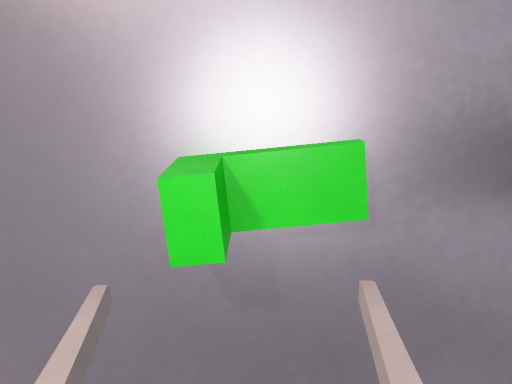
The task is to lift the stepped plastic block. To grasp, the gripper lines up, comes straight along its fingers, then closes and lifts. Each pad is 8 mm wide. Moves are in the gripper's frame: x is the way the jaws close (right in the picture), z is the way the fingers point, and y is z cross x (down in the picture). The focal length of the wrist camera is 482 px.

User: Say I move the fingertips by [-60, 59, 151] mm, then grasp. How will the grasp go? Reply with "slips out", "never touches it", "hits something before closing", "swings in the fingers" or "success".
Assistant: hits something before closing

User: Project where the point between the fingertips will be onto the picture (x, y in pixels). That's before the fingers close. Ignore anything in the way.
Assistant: [155, 206]

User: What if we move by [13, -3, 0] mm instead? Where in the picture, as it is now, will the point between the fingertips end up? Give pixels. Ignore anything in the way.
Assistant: [278, 283]

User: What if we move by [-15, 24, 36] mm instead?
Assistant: [204, 276]

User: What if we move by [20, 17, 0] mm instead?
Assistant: [299, 332]

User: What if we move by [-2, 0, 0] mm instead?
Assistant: [226, 291]
